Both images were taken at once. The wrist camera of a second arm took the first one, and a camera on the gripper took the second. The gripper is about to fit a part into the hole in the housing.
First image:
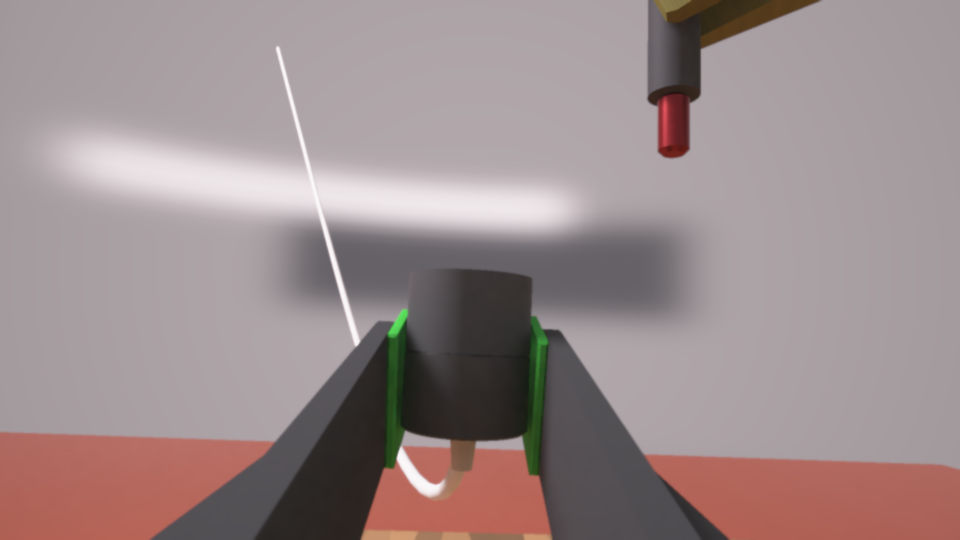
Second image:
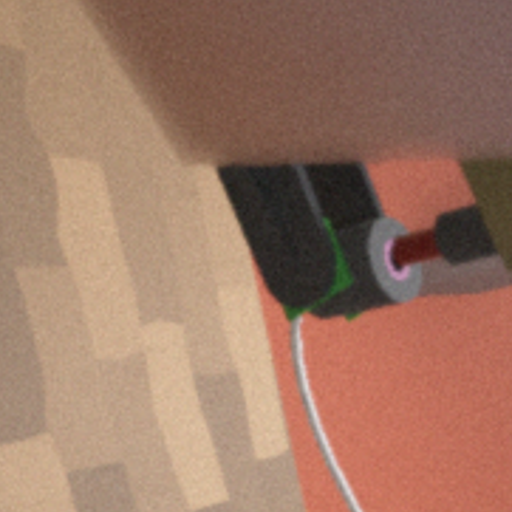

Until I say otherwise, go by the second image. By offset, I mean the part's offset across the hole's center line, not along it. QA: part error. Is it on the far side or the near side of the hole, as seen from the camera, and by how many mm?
Near side, 35.7 mm
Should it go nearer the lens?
No
